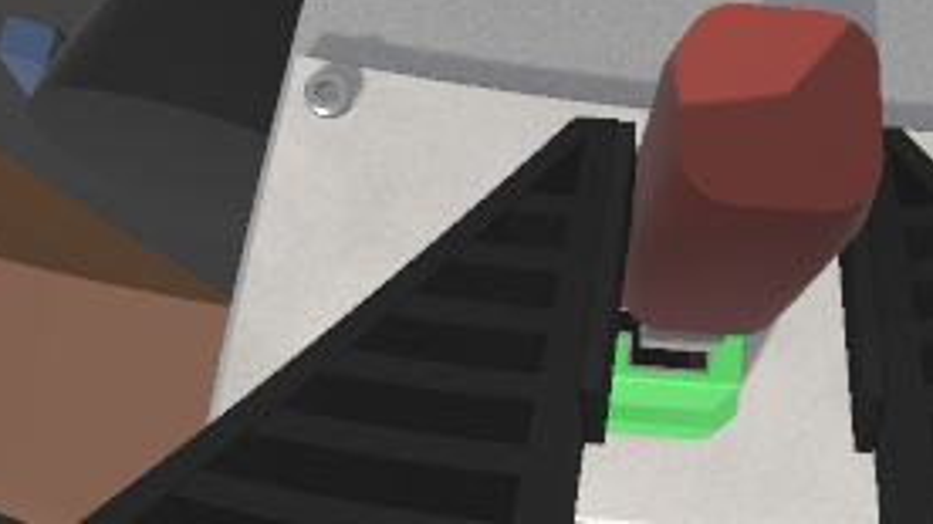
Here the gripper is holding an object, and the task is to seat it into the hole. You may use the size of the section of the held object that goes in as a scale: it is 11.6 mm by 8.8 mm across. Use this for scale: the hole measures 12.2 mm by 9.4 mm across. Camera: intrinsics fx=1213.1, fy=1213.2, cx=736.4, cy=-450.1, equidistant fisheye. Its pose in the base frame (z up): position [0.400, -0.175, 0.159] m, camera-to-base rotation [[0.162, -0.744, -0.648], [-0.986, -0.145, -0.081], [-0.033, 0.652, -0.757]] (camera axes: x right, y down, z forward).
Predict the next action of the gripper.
It's lined up and straight, so guide it straight in.

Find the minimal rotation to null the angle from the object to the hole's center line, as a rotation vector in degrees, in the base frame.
[0, 0, 0]

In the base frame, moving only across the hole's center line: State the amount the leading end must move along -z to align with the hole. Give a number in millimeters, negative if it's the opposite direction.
0.0

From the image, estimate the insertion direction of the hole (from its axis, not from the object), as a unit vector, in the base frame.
[-1.00, 0.00, 0.00]
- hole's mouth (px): (671, 309)
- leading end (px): (680, 291)
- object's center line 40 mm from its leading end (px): (760, 145)
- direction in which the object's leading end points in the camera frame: [-0.16, 0.74, 0.65]

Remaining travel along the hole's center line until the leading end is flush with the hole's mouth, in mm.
Can't tell exactly when looking along the axis: about 6 to 19 mm. A look from the side would help.
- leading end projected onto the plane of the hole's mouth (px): (670, 309)
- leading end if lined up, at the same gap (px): (681, 291)
